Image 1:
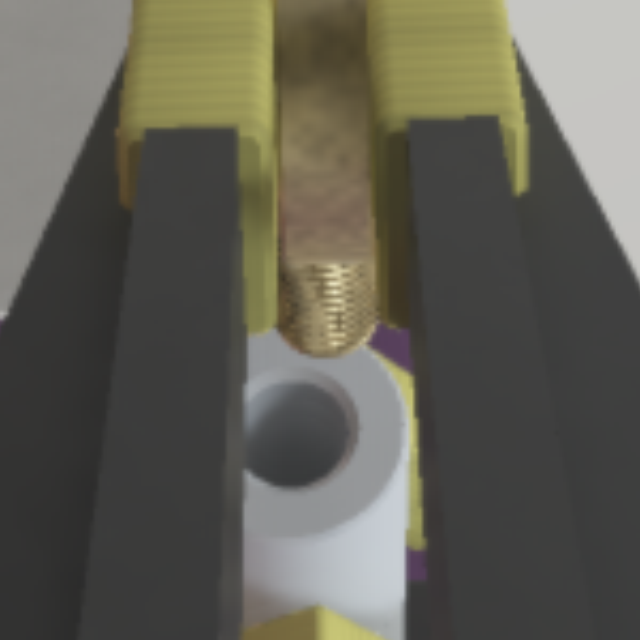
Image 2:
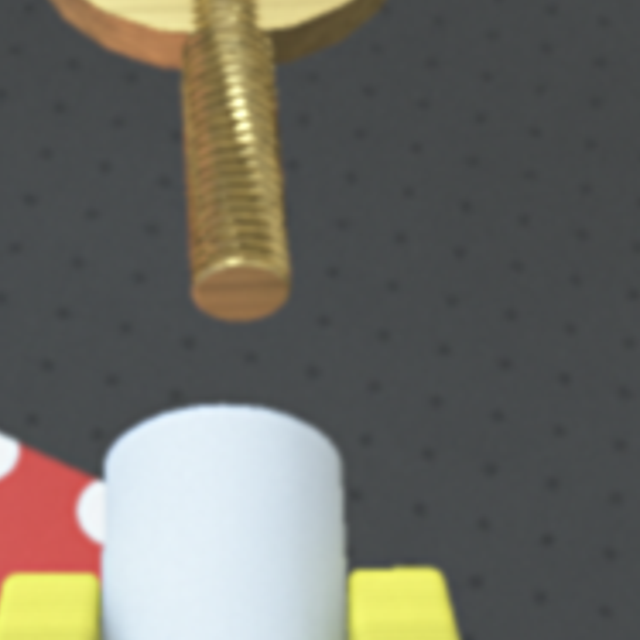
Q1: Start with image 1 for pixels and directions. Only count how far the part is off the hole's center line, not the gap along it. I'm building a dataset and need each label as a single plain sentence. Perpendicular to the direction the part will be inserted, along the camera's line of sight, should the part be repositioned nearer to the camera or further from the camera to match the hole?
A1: It should be repositioned nearer to the camera.

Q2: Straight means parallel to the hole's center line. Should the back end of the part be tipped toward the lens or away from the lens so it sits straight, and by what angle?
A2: Away from the lens, 2°

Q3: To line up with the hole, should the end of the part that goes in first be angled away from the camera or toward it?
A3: toward

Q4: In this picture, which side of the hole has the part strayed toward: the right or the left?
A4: It has strayed toward the right.

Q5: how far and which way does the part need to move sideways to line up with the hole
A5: 3 mm left

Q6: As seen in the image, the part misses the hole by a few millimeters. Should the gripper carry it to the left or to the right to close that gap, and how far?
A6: To the left, 3 mm
